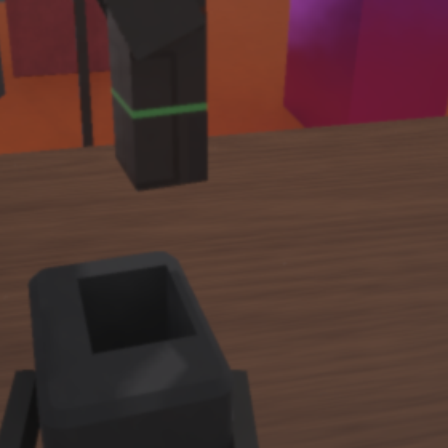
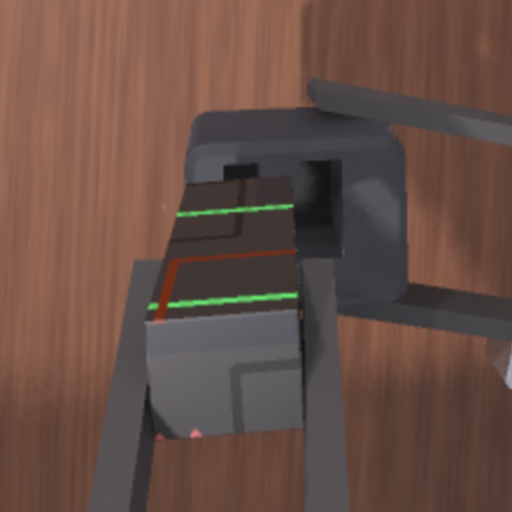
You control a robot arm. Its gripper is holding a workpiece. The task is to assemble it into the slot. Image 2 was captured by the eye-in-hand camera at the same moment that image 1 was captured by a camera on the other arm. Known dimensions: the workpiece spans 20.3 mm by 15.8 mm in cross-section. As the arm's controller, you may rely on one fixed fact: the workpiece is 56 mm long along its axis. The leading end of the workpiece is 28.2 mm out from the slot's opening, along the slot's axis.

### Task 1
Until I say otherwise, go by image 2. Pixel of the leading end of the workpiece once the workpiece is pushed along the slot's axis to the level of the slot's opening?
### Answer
[240, 173]
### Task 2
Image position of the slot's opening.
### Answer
[283, 211]
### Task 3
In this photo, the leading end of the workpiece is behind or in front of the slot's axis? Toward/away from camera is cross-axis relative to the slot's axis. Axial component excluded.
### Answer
in front
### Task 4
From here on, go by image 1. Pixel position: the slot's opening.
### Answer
[133, 304]
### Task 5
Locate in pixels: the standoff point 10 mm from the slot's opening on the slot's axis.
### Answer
[131, 267]
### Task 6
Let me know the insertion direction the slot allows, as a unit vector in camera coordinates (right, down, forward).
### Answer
[0.02, 0.93, 0.37]
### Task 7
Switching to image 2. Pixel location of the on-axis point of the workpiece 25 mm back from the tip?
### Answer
[236, 275]
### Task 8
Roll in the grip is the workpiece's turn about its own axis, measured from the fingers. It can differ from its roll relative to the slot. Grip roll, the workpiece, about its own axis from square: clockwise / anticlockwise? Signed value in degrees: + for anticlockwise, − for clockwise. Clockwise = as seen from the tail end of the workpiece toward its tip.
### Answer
+4
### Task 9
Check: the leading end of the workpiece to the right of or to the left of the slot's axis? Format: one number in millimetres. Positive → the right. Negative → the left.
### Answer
-8.8
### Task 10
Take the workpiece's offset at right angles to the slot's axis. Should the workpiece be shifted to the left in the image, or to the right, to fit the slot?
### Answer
It should be shifted to the right.
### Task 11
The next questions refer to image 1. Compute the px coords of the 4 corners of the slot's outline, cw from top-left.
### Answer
[76, 278], [166, 264], [197, 335], [92, 354]
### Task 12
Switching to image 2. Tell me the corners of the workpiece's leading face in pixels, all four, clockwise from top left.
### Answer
[186, 182], [291, 174], [297, 256], [192, 264]
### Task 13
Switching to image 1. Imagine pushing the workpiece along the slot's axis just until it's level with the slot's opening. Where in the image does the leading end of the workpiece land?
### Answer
[161, 274]
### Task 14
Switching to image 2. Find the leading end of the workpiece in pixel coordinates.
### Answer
[242, 219]
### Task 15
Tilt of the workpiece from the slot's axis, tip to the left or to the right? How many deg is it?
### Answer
right, 3°
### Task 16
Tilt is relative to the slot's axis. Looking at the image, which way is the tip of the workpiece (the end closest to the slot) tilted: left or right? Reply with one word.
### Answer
right
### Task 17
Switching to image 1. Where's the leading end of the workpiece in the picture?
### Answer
[159, 169]
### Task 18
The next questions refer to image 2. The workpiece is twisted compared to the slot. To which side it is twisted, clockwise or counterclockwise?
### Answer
Counterclockwise
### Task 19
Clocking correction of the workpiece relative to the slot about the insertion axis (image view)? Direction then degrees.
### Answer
CW 3 deg
